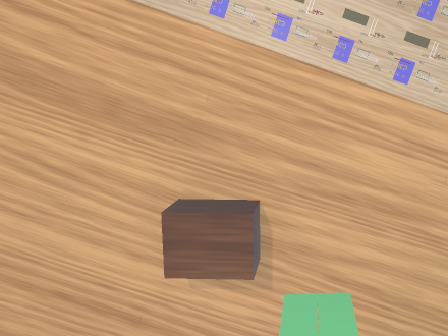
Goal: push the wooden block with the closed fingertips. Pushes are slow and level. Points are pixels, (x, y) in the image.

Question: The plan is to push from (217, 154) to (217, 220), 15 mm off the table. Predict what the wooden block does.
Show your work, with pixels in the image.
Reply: In the image, it goes mostly down.
The center of mass is at (214, 237).
The push's line passes through the center of mass.
Pushing down, through the center of mass, slides it with almost no turn.
Answer: It slides along with almost no turn.
